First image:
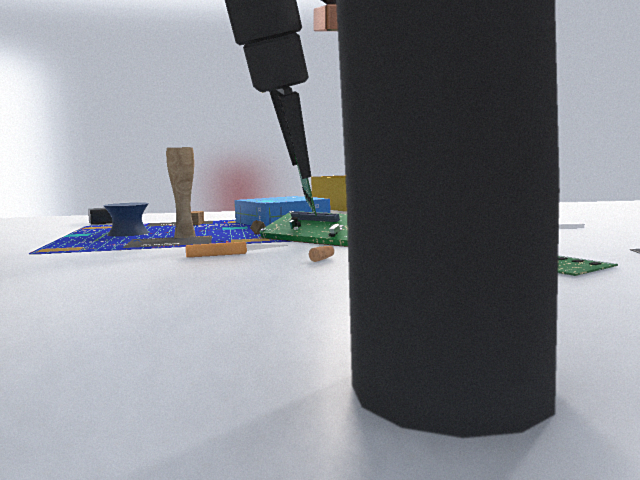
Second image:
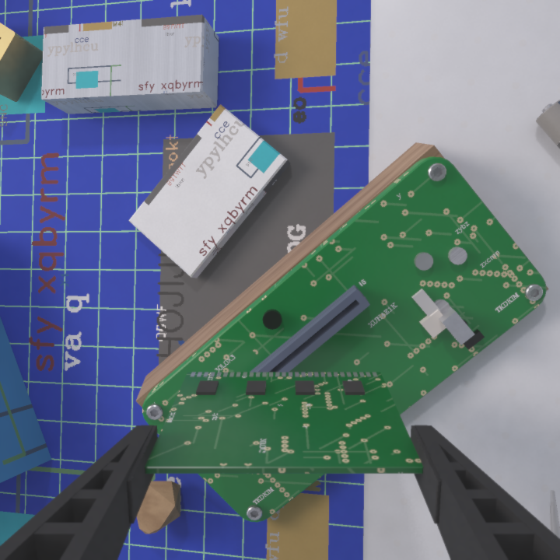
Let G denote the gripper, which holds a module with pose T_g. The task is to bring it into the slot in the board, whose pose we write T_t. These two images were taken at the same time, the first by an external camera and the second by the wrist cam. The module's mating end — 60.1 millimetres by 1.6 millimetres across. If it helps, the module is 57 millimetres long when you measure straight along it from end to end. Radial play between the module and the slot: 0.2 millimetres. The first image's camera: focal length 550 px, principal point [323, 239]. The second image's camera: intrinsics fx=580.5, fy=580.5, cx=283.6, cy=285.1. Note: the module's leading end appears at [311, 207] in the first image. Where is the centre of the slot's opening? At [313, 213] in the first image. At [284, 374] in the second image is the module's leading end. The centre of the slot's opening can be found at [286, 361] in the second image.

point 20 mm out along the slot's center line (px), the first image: [310, 197]
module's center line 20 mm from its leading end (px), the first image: [307, 190]
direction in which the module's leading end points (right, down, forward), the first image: [0.21, 0.90, 0.37]
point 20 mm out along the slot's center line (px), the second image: [286, 384]
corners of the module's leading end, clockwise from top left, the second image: [190, 371], [377, 371], [377, 376], [190, 376]
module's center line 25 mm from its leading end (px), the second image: [284, 407]
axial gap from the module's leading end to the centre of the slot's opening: 7.7 mm
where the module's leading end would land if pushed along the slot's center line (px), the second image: [284, 365]
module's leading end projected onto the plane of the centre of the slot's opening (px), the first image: [312, 213]
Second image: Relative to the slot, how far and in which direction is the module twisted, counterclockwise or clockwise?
It's twisted 41° clockwise.
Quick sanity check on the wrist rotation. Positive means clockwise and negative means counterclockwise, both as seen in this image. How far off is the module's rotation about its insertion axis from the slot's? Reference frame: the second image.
41°
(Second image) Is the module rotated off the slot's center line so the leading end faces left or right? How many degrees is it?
0°
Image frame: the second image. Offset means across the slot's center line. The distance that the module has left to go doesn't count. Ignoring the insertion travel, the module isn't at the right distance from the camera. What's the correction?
Bring it closer to the camera.
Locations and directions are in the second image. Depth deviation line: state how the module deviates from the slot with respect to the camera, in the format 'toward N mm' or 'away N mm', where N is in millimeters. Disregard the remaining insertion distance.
away 1.5 mm
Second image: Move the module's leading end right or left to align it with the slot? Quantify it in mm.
0.7 mm right
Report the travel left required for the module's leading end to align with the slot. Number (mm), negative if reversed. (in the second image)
-0.7
